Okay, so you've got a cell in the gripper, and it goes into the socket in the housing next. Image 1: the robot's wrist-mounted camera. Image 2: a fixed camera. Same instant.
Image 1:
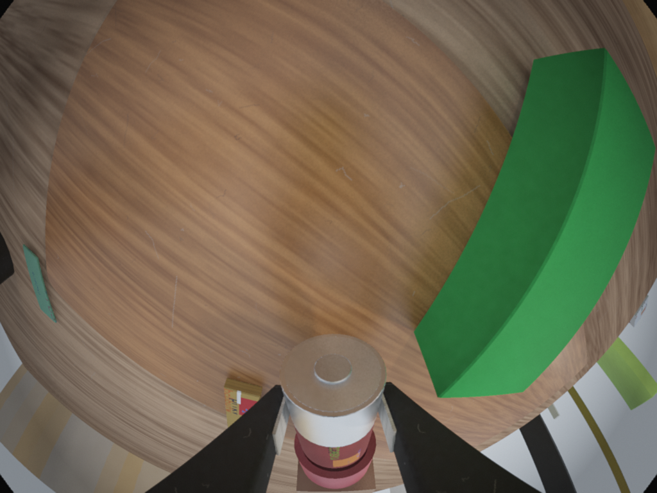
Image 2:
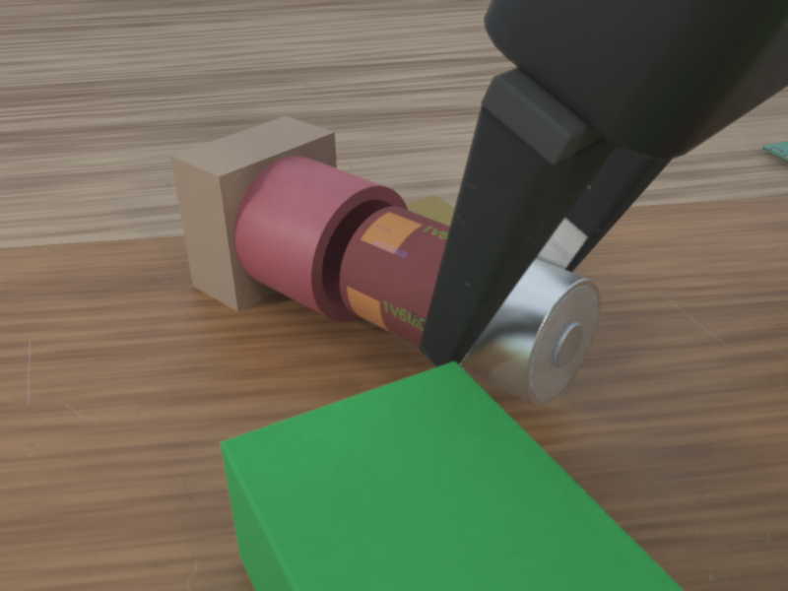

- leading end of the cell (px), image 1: (334, 438)
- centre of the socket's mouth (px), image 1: (335, 442)
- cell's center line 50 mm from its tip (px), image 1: (333, 388)
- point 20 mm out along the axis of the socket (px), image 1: (334, 428)
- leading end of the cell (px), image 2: (379, 261)
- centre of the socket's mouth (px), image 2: (364, 255)
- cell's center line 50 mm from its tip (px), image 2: (527, 327)
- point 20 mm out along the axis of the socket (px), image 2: (416, 278)
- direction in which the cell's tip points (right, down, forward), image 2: [-0.74, -0.35, 0.57]
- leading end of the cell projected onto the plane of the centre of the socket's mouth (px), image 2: (364, 255)
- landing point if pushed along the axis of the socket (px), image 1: (334, 442)
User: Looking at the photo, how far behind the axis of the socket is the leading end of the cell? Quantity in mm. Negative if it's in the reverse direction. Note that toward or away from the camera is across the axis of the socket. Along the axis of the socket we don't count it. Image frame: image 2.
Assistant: 0.2
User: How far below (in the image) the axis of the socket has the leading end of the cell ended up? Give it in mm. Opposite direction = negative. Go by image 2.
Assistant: -0.2
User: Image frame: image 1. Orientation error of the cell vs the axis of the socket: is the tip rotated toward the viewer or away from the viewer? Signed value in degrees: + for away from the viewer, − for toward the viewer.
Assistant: 0
